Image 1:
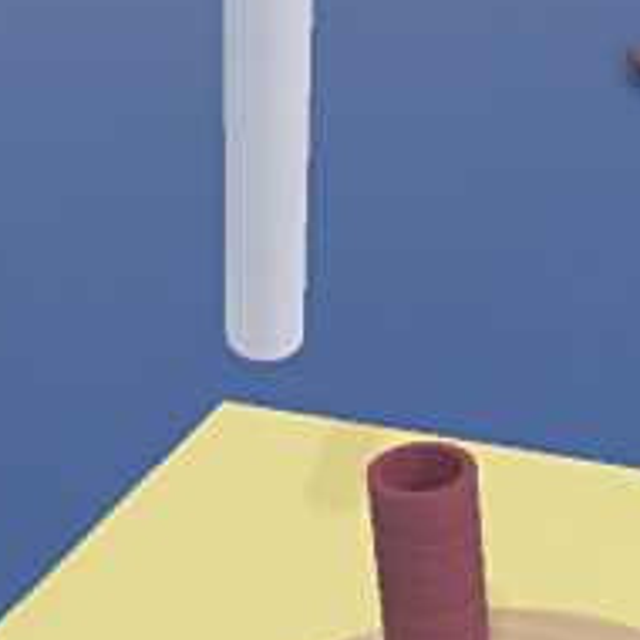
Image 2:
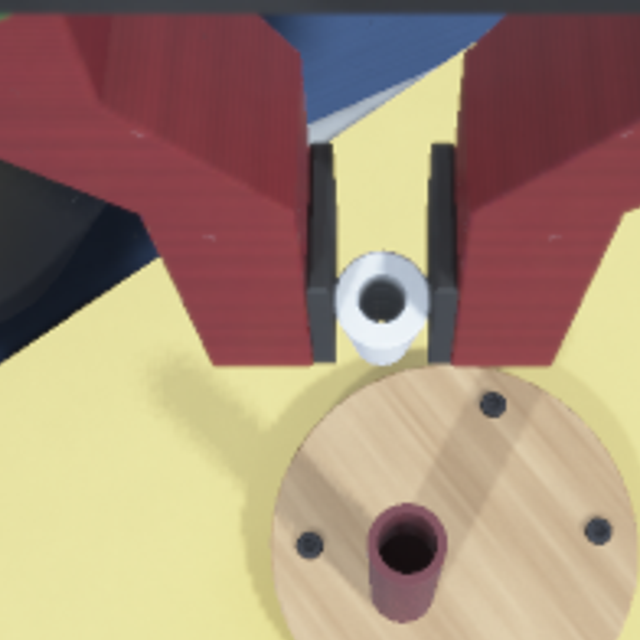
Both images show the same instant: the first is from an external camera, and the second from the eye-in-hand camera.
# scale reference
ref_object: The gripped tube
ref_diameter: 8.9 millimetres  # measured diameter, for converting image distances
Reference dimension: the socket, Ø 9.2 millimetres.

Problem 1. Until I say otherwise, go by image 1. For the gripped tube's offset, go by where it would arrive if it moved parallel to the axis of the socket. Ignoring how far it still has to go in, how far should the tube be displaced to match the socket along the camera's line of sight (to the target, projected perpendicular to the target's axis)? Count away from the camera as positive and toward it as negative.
-27.4 mm
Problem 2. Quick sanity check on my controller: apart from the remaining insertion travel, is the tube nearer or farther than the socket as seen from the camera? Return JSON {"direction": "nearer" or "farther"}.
{"direction": "farther"}
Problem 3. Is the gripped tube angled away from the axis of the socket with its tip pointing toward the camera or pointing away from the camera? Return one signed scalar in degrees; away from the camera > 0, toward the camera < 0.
+15
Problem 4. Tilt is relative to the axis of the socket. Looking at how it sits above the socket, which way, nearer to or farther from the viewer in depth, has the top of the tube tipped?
Toward the viewer
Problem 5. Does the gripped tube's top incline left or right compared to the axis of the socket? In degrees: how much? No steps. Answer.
Right, 6°
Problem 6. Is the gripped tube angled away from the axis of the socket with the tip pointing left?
Yes
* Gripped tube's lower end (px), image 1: [264, 334]
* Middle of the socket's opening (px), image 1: [421, 469]
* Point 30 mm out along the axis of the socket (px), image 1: [398, 214]
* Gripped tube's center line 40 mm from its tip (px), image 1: [267, 47]
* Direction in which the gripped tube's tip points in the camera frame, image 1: [-0.06, 0.67, 0.74]
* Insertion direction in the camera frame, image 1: [0.07, 0.83, 0.55]
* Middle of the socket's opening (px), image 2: [407, 543]
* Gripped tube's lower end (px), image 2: [381, 336]
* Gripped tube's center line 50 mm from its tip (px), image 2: [381, 319]
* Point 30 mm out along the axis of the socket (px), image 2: [411, 503]
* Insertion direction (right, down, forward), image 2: [0.00, 0.37, 0.93]
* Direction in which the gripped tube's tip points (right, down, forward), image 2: [0.00, 0.10, 1.00]
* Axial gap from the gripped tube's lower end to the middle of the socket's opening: 4.2 mm
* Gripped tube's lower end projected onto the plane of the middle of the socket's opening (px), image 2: [381, 345]
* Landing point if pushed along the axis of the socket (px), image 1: [268, 366]
